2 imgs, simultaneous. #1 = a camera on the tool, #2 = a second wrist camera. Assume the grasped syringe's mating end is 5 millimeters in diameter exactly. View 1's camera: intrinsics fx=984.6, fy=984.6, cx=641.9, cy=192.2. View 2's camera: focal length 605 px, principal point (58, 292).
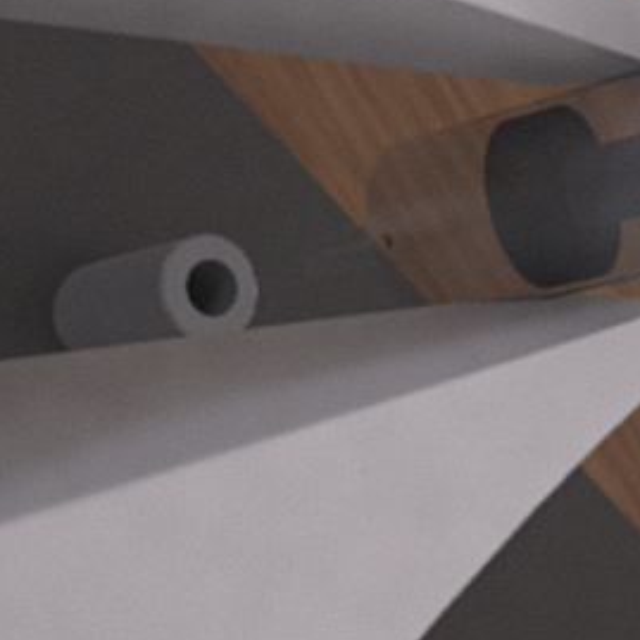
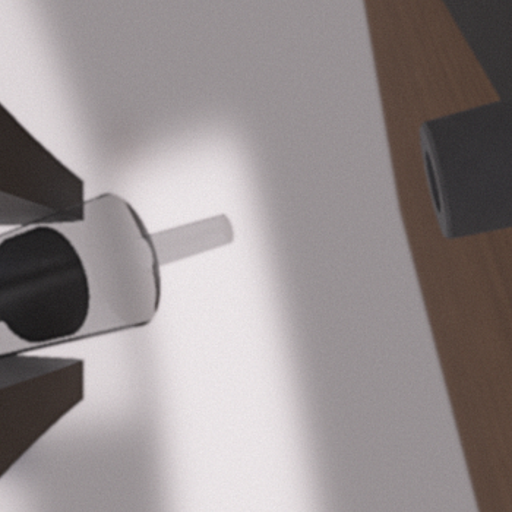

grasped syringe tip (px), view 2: (227, 228)
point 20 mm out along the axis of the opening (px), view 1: (317, 263)
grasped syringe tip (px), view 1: (313, 259)
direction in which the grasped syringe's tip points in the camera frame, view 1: [-0.91, 0.23, 0.36]
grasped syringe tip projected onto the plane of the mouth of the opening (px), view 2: (435, 177)
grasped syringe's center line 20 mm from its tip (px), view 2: (103, 266)
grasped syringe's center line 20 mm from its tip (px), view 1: (458, 222)

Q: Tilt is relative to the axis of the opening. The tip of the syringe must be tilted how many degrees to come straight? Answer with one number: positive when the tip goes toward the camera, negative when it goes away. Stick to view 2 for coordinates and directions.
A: -8°

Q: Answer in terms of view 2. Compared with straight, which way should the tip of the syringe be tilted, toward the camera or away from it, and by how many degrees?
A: Away from the camera, 8°
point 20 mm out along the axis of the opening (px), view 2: (263, 223)

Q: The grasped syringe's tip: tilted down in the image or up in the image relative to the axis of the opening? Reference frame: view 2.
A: up

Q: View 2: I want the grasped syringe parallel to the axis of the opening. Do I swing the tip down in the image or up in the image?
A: down

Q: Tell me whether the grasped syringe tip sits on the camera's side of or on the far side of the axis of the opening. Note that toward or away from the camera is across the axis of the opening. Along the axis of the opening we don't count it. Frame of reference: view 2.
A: camera's side
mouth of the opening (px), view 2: (432, 181)
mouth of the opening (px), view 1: (212, 287)
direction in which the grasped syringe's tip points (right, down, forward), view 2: [0.78, -0.23, -0.58]
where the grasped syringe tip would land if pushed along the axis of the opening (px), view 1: (184, 289)
